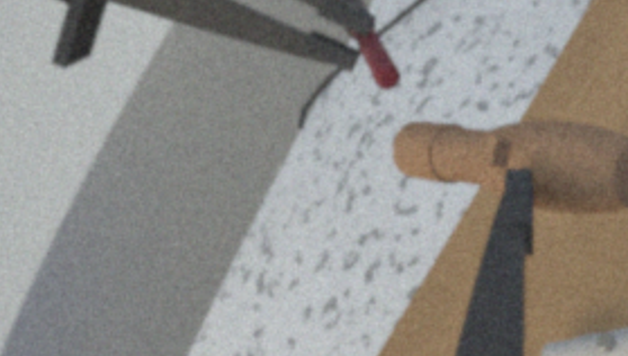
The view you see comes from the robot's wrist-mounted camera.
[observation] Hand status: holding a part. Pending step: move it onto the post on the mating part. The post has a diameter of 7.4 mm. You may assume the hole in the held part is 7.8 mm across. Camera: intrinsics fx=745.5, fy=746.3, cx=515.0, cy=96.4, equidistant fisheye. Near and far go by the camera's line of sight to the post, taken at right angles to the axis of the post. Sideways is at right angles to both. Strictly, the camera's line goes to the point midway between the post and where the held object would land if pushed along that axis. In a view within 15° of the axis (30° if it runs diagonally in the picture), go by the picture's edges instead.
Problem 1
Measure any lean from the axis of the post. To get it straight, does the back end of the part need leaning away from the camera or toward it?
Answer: Away from the camera
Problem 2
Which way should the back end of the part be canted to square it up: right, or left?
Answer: It should be canted left.
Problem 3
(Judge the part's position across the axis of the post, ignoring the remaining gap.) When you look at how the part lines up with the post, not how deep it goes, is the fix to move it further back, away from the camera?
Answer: No
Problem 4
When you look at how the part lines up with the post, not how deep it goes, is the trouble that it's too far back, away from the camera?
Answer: Yes
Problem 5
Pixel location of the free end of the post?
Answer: (388, 78)
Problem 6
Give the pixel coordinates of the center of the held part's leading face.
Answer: (414, 149)
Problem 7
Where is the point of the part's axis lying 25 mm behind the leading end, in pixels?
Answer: (471, 156)
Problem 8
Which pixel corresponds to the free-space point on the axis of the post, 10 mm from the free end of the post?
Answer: (394, 90)
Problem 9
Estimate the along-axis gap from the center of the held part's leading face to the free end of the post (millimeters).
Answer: 4.4
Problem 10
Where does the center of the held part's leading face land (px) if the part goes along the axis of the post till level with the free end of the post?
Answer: (411, 143)
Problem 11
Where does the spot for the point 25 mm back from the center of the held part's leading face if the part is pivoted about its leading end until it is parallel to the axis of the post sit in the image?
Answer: (435, 188)
